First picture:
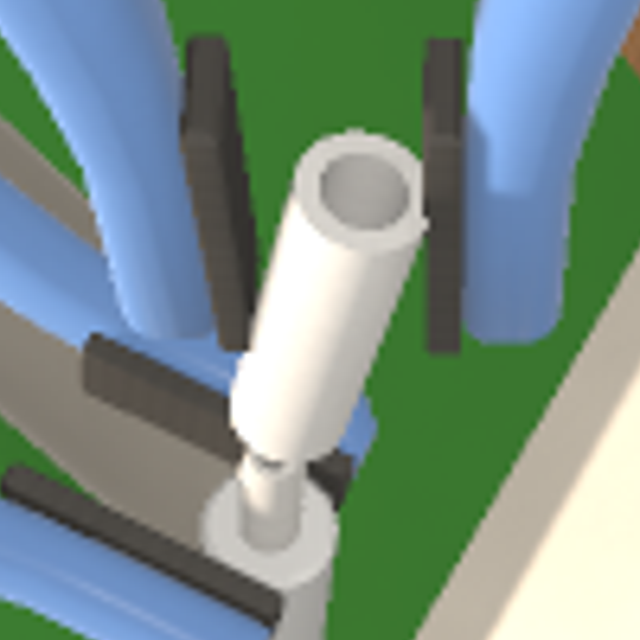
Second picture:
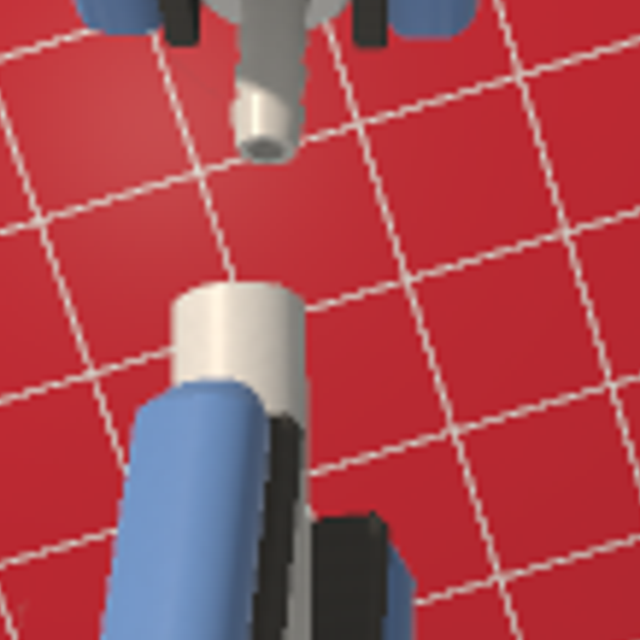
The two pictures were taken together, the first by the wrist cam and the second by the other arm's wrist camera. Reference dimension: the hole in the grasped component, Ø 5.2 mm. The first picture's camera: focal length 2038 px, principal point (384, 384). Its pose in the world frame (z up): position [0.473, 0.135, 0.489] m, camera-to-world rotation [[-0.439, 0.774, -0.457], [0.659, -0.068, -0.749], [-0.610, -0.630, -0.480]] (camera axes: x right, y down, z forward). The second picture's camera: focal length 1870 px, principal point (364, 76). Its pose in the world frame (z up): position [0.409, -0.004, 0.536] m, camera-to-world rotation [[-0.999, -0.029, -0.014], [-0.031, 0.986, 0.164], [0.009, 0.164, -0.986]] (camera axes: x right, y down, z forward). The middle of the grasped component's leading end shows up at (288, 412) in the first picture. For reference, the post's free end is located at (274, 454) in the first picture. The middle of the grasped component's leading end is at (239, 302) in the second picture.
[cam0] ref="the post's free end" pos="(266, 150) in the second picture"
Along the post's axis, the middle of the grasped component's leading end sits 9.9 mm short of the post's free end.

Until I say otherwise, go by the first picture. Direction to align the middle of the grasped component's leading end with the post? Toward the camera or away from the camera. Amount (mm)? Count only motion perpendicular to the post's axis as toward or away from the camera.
2 mm away
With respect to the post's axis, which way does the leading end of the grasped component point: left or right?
Left
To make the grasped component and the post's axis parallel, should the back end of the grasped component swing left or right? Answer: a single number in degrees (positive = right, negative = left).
-7
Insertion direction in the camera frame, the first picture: [-0.08, 0.47, 0.88]
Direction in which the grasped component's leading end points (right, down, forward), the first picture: [-0.20, 0.47, 0.86]
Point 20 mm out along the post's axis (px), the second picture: (250, 452)
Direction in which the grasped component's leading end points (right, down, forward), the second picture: [-0.03, -0.89, 0.45]
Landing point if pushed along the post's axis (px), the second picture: (247, 160)
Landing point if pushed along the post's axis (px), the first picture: (283, 476)
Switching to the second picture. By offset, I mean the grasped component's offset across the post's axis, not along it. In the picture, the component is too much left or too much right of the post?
Too much left
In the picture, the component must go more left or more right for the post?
More right
